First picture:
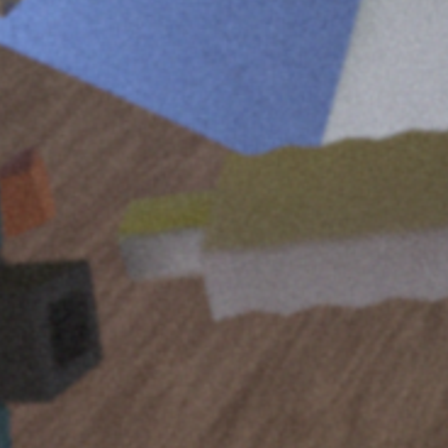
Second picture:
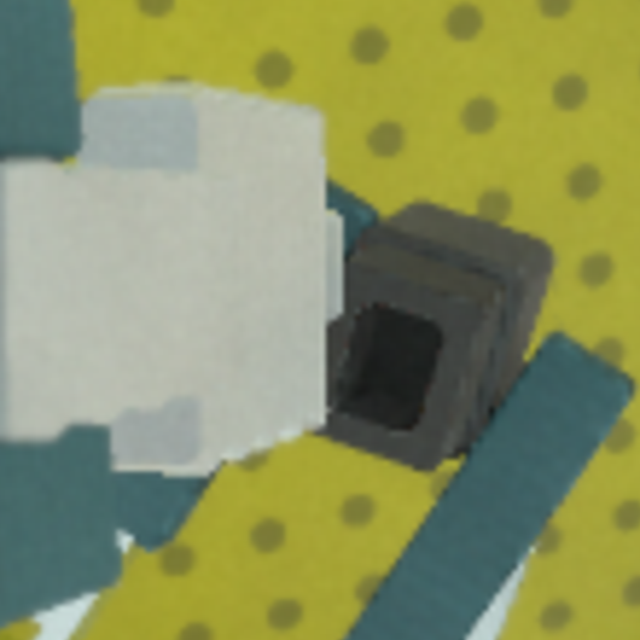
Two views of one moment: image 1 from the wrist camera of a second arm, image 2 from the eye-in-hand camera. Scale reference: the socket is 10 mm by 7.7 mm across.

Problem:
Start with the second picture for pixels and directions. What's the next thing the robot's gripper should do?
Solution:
Tilt the gripped component's back end 6° down in the image, pivoting on its tip. Roll it 19° clockwise, as seen from its back end. Move the gripped component 6.0 mm right and 9.3 mm down in the image. Then guide it straight in.
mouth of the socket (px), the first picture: (71, 328)
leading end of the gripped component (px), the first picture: (130, 240)
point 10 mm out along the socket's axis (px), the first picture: (152, 326)
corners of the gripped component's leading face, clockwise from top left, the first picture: (131, 198), (144, 245), (129, 284), (115, 235)
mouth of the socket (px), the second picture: (387, 368)
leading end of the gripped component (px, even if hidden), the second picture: (304, 265)
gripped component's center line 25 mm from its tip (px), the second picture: (223, 273)
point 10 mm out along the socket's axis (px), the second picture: (362, 390)
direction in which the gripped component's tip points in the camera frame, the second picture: [0.31, 0.04, 0.95]
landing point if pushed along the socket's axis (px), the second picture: (320, 256)
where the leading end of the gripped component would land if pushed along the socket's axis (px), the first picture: (87, 243)
